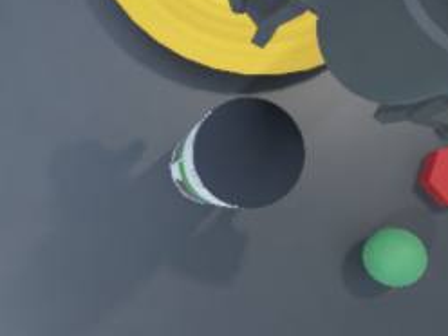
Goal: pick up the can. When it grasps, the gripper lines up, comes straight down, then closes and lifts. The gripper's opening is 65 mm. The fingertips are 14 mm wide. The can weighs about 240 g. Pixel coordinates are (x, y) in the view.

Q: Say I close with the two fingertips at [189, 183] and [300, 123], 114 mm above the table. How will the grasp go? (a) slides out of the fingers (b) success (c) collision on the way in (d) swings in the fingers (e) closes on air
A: b
